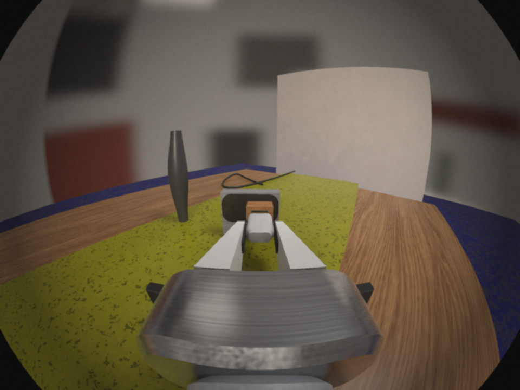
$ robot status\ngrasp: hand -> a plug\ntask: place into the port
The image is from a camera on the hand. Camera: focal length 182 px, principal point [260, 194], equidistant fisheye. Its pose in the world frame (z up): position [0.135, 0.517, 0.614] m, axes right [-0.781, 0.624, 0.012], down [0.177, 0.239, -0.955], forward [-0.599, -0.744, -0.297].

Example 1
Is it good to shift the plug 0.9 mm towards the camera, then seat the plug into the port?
Not yet. That move goes the wrong way. Shift the plug 0.9 mm away from the camera. Then slide it straight in.

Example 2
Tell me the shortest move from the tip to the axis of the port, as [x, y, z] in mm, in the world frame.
[0.2, -0.2, -0.9]

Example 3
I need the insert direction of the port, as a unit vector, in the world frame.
[-0.62, -0.78, 0.00]

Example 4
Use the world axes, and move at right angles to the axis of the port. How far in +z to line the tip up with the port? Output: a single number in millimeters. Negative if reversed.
-0.9

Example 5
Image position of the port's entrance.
[259, 213]

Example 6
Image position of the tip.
[259, 214]

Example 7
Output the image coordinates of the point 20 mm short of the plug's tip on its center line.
[259, 224]

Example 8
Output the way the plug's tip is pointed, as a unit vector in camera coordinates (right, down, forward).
[0.00, -0.30, 0.96]

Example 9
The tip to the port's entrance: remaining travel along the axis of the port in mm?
3.8 mm

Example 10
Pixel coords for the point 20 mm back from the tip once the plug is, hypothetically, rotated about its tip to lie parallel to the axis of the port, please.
[259, 224]

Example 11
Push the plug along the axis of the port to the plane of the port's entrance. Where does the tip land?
[259, 212]

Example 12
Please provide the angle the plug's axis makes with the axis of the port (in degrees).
0.0
